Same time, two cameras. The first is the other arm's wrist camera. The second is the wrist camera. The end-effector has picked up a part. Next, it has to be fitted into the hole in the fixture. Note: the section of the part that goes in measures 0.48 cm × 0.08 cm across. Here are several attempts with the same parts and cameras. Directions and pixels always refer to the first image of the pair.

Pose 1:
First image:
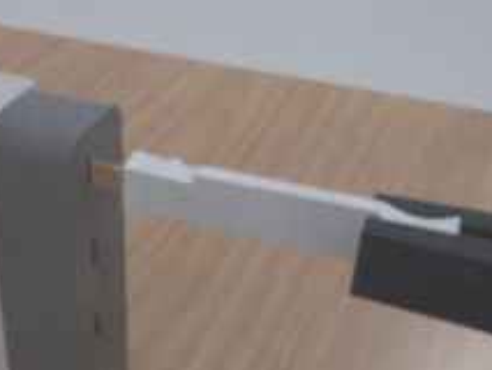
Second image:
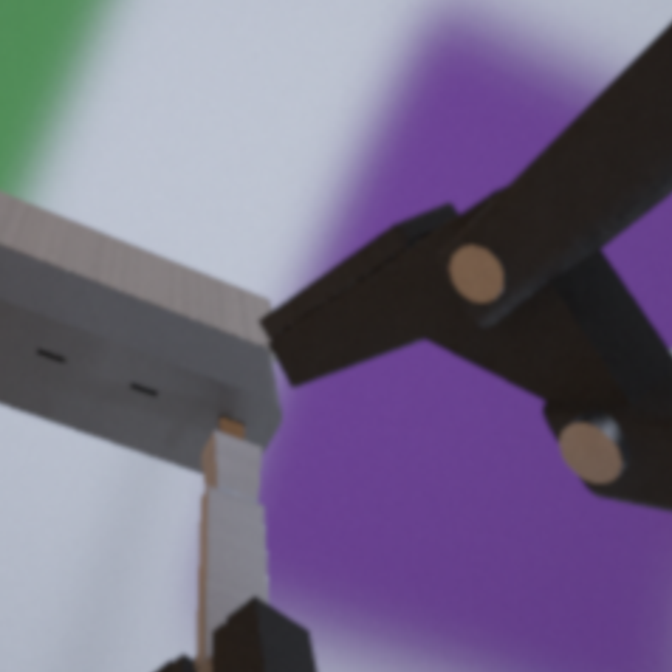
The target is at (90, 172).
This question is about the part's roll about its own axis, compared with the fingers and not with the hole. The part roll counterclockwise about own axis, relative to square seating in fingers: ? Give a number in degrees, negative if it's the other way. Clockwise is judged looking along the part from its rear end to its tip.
17
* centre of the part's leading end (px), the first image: (91, 173)

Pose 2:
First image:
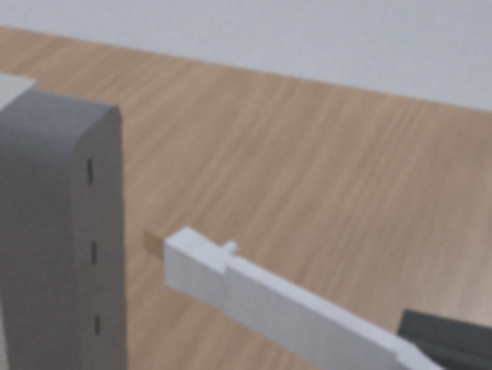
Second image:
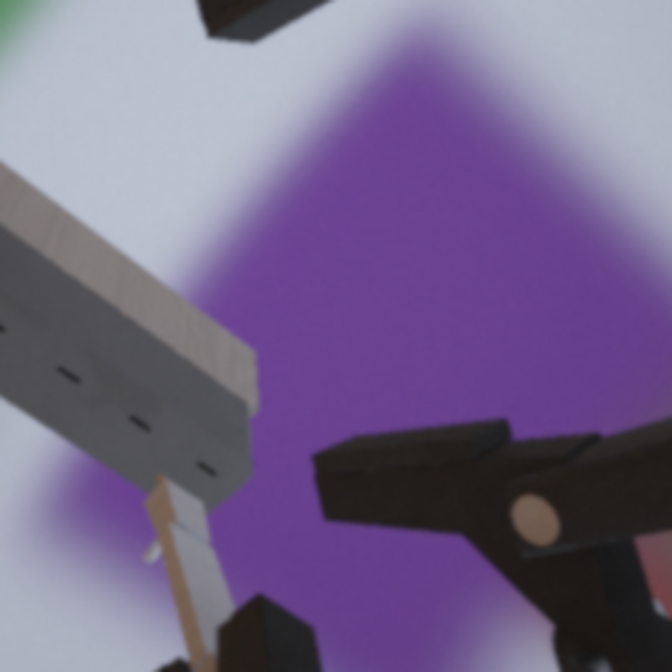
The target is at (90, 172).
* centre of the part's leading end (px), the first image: (145, 239)

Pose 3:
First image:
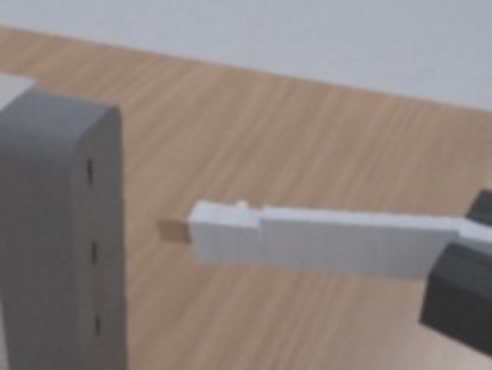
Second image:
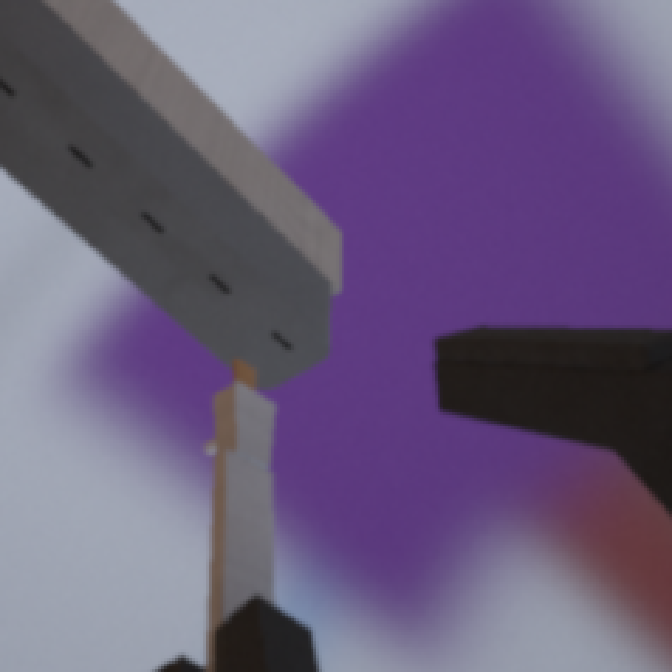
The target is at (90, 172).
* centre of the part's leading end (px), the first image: (158, 229)

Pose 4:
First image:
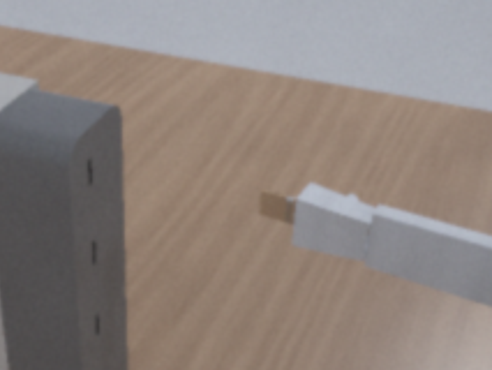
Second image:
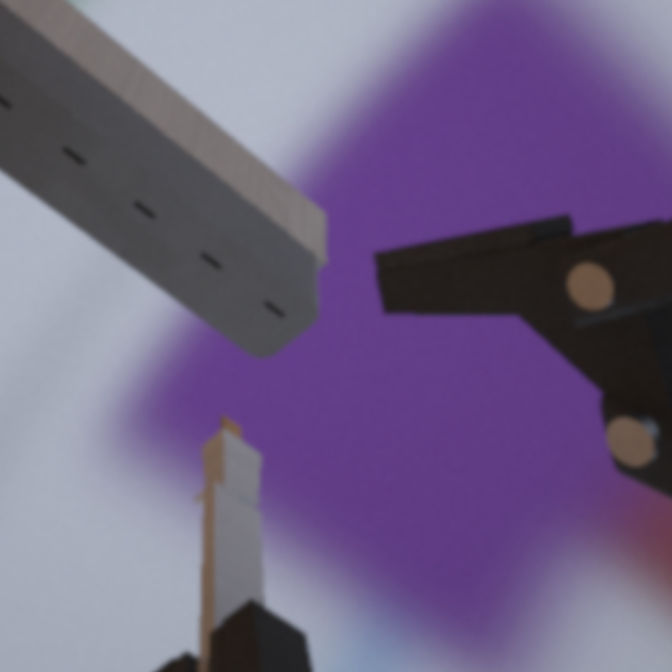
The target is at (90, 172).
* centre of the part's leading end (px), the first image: (260, 201)

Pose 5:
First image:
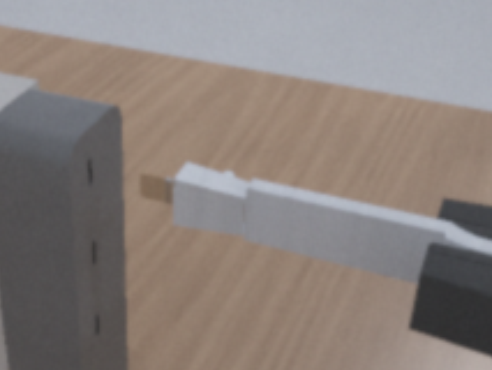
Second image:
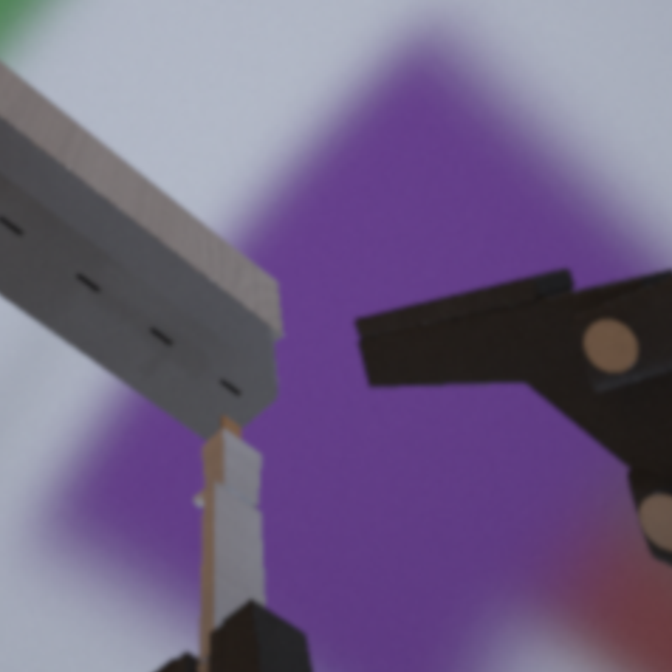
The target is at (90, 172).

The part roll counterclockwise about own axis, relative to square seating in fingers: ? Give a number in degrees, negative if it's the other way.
0
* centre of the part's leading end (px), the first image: (141, 184)
